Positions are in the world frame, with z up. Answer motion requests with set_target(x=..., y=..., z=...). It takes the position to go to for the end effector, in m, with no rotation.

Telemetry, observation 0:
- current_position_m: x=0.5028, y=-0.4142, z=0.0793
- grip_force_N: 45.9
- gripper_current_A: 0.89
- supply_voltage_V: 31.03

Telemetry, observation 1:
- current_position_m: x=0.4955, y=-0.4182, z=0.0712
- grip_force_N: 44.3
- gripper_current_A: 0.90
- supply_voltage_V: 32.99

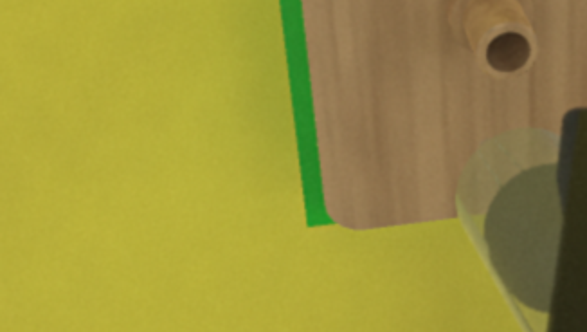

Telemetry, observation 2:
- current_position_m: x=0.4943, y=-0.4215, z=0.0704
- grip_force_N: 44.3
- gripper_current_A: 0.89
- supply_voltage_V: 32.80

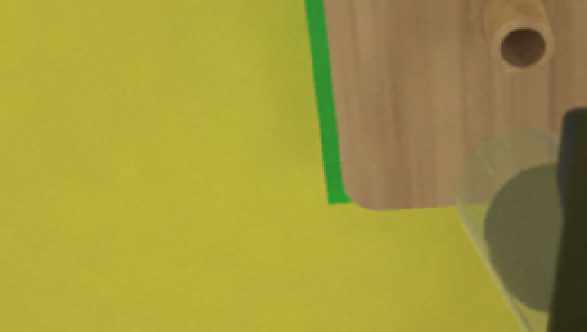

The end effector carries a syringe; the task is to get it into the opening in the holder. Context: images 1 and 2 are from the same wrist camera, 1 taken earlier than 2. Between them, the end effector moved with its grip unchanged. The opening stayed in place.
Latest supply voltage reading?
32.80 V
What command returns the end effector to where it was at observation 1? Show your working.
Now at x=0.4943, y=-0.4215, z=0.0704
Move by x=0.0012, y=0.0033, z=0.0008
x: 0.4943 + 0.0012 = 0.4955
y: -0.4215 + 0.0033 = -0.4182
z: 0.0704 + 0.0008 = 0.0712
Answer: set_target(x=0.4955, y=-0.4182, z=0.0712)
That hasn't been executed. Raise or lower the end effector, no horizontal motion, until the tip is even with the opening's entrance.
set_target(x=0.4943, y=-0.4215, z=0.0446)
